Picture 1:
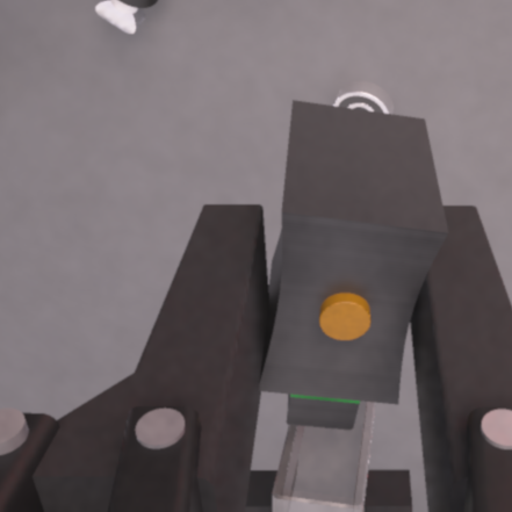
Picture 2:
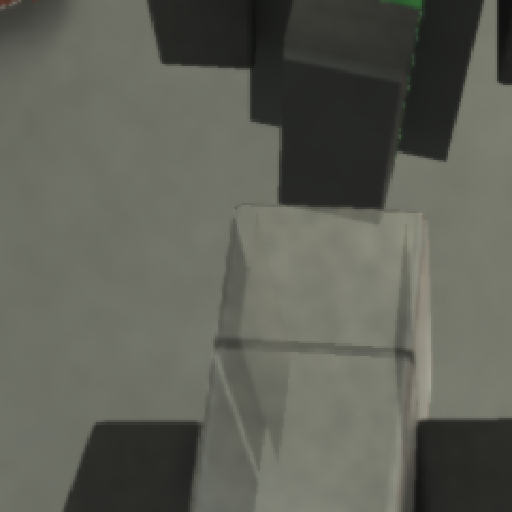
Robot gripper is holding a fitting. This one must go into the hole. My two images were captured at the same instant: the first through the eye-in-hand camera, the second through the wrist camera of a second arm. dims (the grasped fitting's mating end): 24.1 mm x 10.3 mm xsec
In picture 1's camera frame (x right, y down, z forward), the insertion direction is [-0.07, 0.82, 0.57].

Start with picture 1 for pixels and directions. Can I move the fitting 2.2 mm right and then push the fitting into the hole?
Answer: No. Swing the fitting's tail end 5.8 degrees left, pivoting on its leading end. Roll it 7.7 degrees clockwise, as seen from its tail end. Then make that move, and slide it straight in.

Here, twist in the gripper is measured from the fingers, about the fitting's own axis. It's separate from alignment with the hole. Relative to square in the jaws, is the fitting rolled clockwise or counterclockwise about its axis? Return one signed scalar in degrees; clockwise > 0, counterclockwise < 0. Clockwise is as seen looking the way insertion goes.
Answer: -1.2
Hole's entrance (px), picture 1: (329, 434)
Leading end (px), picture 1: (320, 373)
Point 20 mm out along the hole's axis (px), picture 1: (334, 351)
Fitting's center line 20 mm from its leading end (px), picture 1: (338, 281)
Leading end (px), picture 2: (334, 148)
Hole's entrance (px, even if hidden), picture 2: (342, 296)
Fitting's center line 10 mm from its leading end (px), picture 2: (356, 55)
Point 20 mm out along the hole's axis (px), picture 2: (365, 99)
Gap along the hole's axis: 14.6 mm
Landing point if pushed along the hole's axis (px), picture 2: (316, 294)
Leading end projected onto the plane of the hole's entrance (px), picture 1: (316, 432)
